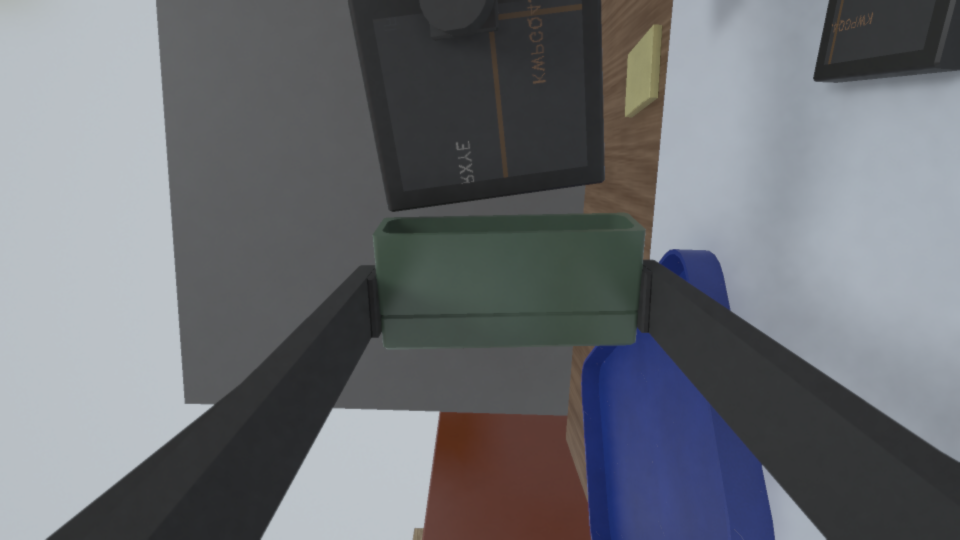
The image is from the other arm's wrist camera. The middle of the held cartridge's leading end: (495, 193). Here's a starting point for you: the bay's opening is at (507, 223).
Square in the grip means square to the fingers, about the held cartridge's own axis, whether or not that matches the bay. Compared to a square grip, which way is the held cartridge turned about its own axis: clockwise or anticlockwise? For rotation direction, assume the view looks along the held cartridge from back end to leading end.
anticlockwise
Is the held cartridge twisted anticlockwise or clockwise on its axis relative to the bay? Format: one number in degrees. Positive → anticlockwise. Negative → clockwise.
5
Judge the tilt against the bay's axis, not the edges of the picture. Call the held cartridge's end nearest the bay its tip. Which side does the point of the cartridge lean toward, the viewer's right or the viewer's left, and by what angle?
The viewer's right, 5°
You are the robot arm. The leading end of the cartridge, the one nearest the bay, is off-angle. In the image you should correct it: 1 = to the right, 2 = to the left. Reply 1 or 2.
2
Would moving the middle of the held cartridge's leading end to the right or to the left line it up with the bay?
right
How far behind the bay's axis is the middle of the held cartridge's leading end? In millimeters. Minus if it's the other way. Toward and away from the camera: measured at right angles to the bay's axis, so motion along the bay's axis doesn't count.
9.9
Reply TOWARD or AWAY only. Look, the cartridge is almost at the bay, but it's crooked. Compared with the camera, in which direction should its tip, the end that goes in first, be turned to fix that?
TOWARD
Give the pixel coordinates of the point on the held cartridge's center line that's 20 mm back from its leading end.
(487, 113)
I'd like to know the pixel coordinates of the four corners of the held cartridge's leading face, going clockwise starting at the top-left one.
(393, 203), (593, 175), (602, 182), (391, 212)
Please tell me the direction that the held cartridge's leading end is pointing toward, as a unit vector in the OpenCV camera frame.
[0.12, 0.91, 0.40]
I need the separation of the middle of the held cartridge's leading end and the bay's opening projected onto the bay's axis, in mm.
5.4 mm
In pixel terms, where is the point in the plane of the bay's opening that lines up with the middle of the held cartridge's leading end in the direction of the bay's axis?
(496, 213)
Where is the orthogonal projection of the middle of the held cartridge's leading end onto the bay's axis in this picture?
(507, 201)
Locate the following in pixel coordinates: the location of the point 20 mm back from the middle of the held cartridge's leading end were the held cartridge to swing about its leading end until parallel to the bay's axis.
(495, 112)
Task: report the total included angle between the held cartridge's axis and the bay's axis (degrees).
7°
